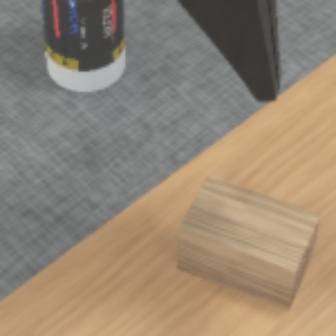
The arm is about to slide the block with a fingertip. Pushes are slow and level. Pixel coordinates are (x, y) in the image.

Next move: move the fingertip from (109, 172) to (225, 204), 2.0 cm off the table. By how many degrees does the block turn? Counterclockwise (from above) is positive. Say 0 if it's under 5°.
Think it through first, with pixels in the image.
In the image, it goes mostly right.
The center of mass is at (247, 242). Projected to the push's height, it's at (248, 235).
The push's line passes above the center of mass.
Pushing right, above the center of mass, turns it clockwise.
Answer: -7
